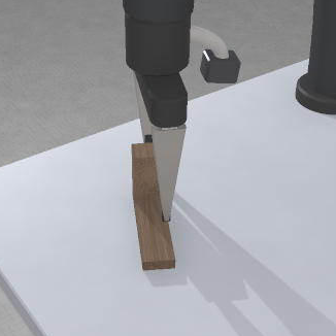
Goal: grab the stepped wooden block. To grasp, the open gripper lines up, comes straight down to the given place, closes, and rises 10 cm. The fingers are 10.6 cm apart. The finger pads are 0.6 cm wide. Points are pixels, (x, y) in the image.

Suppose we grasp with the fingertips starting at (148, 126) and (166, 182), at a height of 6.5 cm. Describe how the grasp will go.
It's held firmly, and lifts cleanly.
